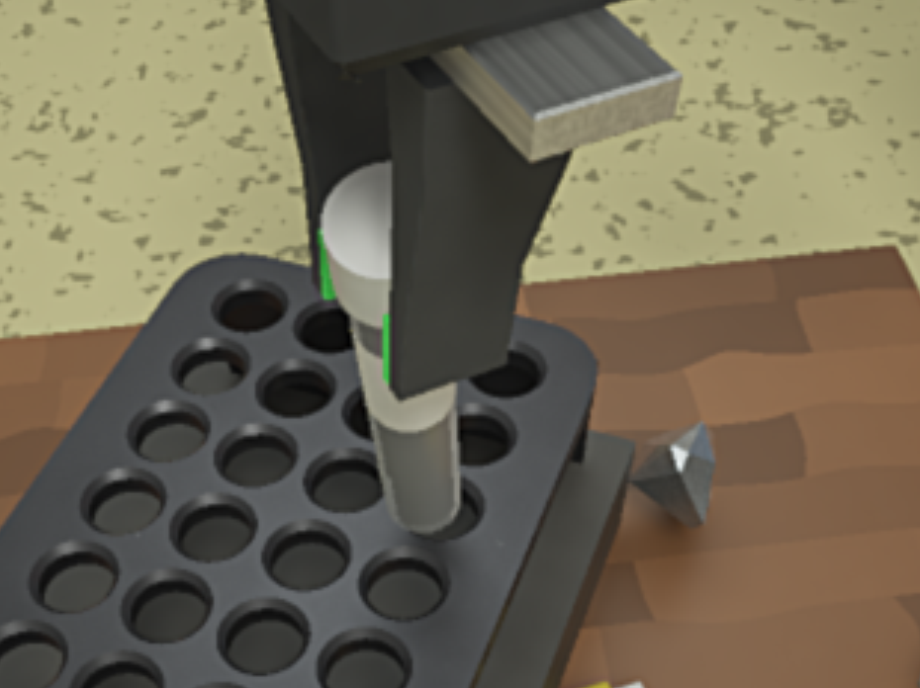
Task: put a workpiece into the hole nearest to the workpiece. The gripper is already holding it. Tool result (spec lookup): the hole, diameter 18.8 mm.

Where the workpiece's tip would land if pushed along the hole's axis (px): x=423, y=527
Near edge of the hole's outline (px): x=441, y=534

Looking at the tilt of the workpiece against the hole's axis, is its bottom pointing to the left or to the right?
Right

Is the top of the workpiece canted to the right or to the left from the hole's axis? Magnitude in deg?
2° left
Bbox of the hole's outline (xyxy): [403, 477, 477, 534]
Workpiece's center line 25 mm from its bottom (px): x=417, y=453

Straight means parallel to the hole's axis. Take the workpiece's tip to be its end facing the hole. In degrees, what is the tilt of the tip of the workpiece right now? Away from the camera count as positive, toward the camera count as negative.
+16°

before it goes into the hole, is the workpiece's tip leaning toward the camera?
no
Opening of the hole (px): x=440, y=505
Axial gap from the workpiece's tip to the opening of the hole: 10.7 mm

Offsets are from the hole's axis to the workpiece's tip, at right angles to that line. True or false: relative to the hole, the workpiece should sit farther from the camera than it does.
True

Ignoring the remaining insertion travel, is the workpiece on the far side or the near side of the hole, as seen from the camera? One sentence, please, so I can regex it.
It is on the near side.
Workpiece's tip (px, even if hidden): x=423, y=500
